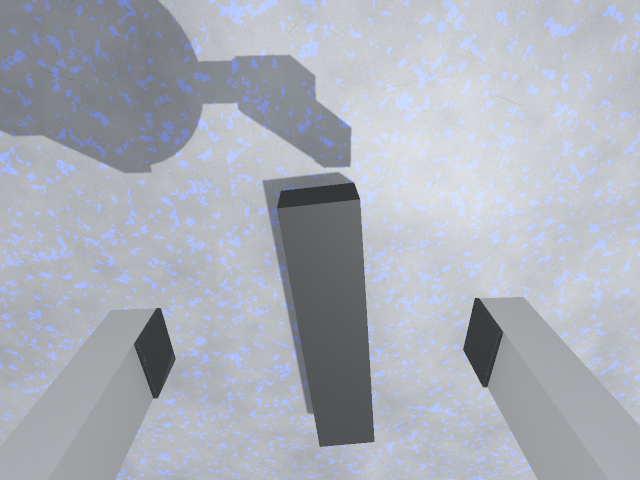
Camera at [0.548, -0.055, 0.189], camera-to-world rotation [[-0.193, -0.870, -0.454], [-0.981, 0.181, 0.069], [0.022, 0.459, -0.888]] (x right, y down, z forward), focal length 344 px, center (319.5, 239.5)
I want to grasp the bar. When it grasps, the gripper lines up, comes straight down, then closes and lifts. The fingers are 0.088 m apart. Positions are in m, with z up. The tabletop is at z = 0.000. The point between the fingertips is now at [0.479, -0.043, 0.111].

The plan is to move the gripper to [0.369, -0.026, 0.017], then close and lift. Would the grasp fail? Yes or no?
No
